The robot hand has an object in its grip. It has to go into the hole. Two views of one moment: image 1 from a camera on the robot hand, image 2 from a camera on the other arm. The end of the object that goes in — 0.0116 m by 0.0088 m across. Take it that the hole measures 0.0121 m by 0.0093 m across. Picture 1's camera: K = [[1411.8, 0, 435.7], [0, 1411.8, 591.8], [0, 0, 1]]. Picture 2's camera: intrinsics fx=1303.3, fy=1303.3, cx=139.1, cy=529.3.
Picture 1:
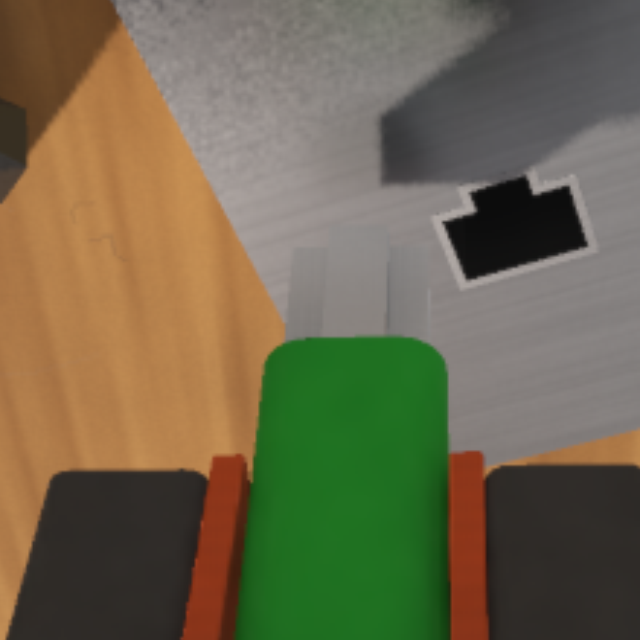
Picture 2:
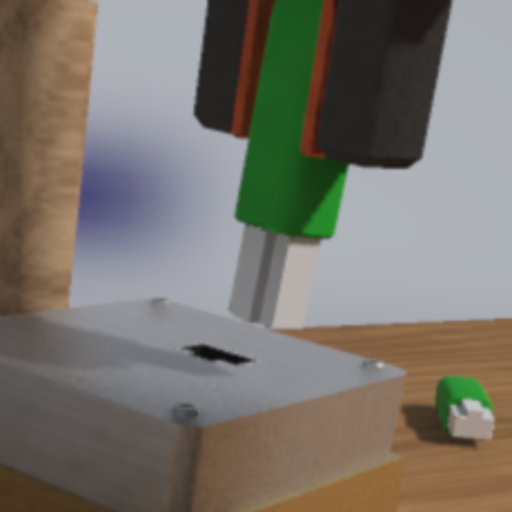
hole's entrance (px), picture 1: (516, 234)
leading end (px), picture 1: (363, 275)
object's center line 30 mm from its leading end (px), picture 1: (351, 534)
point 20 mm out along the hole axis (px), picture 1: (524, 374)
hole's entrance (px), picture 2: (218, 354)
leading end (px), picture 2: (264, 320)
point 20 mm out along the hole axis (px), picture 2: (237, 240)
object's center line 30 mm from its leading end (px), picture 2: (302, 133)
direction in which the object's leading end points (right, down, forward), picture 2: [-0.16, 0.93, 0.34]
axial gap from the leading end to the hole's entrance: 9.7 mm
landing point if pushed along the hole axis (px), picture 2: (255, 377)
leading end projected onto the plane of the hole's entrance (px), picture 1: (366, 211)

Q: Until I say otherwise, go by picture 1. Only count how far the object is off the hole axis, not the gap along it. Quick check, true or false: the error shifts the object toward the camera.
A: True

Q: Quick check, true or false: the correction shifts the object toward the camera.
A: False

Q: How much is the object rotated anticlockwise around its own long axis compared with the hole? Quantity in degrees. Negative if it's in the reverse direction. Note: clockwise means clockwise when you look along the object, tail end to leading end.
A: -18

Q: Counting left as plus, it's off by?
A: 13.8 mm

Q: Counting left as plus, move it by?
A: -13.8 mm

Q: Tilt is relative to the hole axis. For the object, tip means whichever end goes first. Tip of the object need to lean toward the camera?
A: No

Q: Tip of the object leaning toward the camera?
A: Yes

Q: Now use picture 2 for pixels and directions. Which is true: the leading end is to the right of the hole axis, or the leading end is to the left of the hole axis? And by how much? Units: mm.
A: right, 6.8 mm

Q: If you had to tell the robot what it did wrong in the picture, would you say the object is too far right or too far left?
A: I'd say it's too far right.
